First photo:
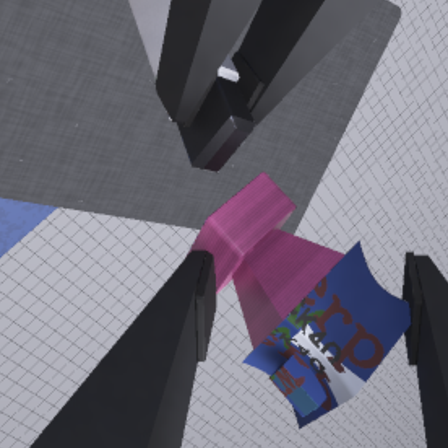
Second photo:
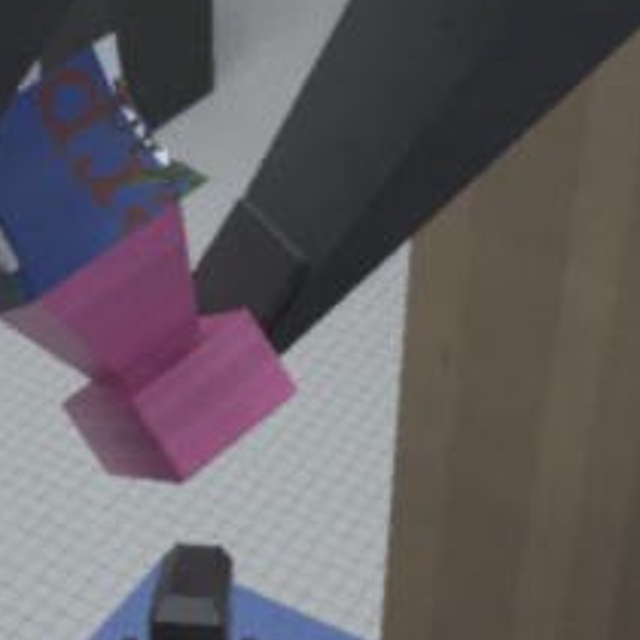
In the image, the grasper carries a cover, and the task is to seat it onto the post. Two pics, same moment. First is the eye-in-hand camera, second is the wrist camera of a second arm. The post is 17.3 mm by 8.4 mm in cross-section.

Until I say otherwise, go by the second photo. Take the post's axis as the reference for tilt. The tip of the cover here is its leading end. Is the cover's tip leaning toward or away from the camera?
It's leaning toward the camera.
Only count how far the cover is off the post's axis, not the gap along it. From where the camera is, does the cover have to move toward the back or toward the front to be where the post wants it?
front
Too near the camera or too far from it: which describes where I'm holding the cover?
Too far from it.
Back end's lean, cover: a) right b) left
b
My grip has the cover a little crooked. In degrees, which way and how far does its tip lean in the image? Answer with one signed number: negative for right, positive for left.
-34°
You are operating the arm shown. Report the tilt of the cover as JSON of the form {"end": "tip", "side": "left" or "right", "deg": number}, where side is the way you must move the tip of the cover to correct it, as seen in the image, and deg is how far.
{"end": "tip", "side": "left", "deg": 34}
